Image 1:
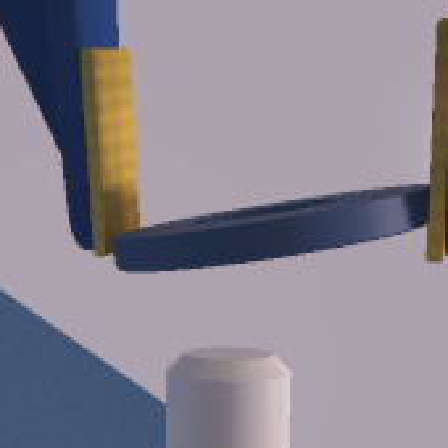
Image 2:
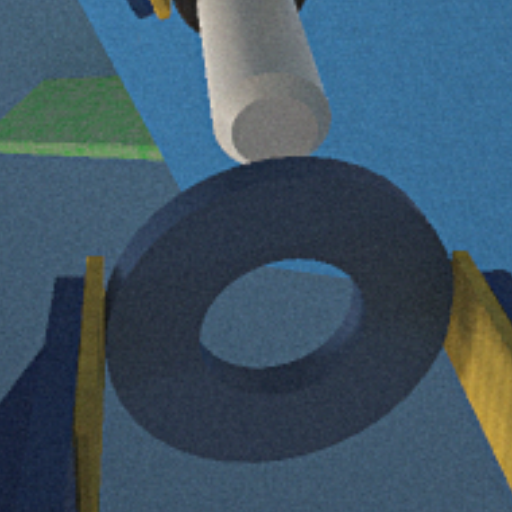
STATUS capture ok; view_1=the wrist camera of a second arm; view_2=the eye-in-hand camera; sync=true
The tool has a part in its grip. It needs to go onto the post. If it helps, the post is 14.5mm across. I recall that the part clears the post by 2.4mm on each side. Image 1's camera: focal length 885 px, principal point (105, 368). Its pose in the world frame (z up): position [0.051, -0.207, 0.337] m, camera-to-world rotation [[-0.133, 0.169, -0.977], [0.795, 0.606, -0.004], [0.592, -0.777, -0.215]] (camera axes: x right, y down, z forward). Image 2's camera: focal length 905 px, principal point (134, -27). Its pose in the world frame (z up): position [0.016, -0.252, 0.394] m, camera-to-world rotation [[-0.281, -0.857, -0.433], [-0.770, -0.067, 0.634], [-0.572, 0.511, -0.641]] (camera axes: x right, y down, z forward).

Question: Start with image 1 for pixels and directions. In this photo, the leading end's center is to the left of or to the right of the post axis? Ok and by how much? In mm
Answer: 5 mm right
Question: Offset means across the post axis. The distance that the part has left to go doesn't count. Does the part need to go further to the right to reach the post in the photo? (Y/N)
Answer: N
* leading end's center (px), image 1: (269, 243)
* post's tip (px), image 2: (274, 131)
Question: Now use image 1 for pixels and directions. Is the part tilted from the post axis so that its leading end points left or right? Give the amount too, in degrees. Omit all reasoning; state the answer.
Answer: 9.1° right
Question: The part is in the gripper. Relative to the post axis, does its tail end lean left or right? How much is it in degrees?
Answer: 9.1° left
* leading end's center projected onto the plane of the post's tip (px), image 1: (266, 337)
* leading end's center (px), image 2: (273, 303)
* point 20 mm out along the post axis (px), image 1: (231, 179)
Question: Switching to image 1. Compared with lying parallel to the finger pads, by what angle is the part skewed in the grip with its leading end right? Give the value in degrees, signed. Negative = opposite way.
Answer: 8.1
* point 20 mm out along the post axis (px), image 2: (302, 251)
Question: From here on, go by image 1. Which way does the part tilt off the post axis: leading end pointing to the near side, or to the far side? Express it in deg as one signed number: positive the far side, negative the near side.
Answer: 3.0
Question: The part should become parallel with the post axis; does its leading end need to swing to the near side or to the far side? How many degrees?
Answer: 3.0° to the near side
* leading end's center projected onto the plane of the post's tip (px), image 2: (259, 229)
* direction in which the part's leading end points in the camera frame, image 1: [0.17, 0.97, 0.19]
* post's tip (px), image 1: (228, 353)
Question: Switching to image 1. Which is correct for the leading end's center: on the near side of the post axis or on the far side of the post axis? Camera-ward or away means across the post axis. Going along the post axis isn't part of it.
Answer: far side
